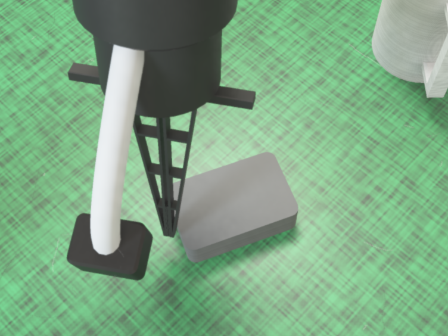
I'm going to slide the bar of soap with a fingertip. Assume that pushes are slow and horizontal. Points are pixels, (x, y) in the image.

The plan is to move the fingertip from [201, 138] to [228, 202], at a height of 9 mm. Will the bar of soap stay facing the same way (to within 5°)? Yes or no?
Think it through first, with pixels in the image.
In the image, it goes mostly down.
The center of mass is at [231, 206].
The push's line passes through the center of mass.
Pushing down, through the center of mass, slides it with almost no turn.
Answer: Yes
